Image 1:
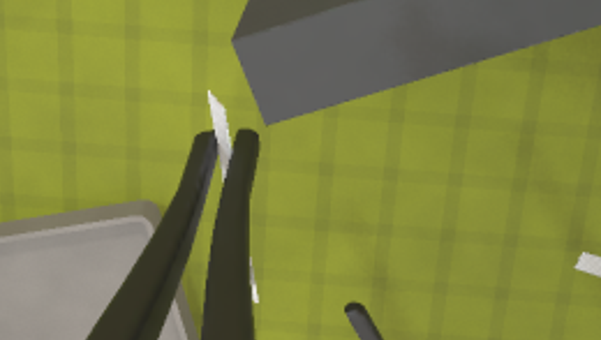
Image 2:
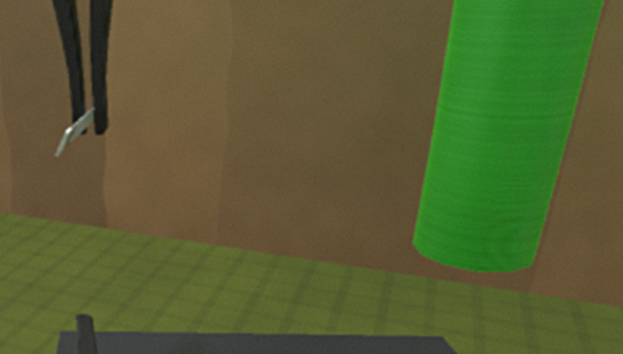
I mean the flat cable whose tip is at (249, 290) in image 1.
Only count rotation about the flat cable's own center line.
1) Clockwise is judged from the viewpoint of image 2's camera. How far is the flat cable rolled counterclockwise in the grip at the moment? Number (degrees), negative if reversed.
-27.8
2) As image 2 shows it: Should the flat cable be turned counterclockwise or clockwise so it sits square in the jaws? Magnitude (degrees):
27.8° counterclockwise
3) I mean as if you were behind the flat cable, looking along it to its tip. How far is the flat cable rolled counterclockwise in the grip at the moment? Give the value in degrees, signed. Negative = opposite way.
27.8
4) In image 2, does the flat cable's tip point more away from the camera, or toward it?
toward
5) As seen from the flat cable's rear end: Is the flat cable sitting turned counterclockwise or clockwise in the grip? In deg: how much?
27.8° counterclockwise
